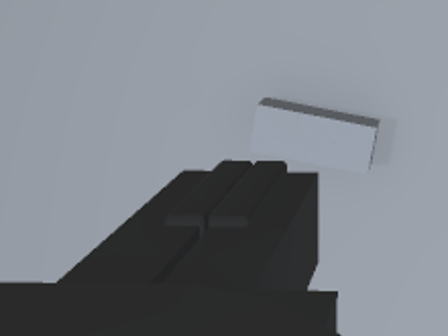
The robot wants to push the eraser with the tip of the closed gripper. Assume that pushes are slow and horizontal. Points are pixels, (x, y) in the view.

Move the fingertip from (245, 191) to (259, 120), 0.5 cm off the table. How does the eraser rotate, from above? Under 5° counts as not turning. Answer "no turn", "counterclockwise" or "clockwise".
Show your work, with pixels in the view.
In the view, it goes mostly up.
The center of mass is at (315, 135).
The push's line passes left of the center of mass.
Pushing up, left of the center of mass, turns it clockwise.
Answer: clockwise
